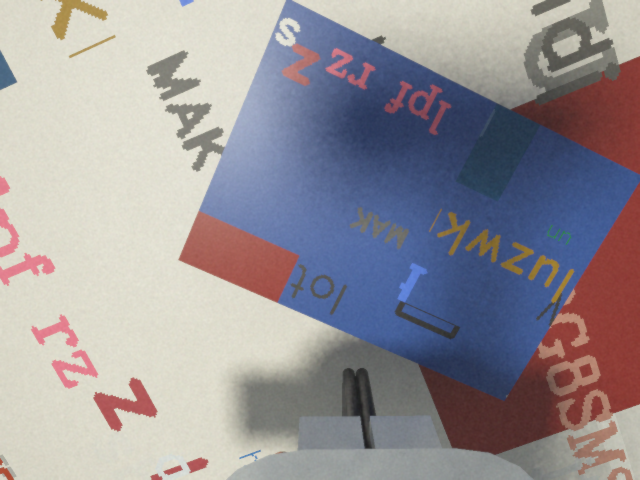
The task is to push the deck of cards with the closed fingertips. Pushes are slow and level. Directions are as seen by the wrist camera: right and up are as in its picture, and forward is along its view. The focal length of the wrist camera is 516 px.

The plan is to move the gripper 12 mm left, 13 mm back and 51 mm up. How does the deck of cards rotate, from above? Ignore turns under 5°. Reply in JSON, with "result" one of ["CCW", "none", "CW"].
{"result": "CW"}

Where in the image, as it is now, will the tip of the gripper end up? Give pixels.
(311, 226)

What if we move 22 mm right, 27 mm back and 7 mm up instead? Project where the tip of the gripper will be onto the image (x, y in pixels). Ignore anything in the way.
(453, 413)

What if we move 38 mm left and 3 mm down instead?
(223, 415)

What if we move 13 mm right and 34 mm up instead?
(401, 288)

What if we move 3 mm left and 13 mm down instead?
(345, 448)

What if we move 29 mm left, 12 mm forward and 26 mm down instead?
(260, 476)
